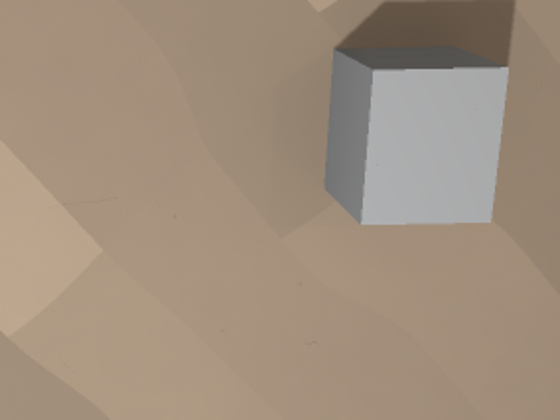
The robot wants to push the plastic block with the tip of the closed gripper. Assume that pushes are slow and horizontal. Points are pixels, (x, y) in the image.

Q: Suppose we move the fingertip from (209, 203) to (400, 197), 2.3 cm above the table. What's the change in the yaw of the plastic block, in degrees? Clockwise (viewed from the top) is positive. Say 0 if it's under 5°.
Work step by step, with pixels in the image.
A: In the image, it goes mostly right.
The center of mass is at (409, 132). Projected to the push's height, it's at (413, 135).
The push's line passes below the center of mass.
Pushing right, below the center of mass, turns it counterclockwise.
Answer: -30
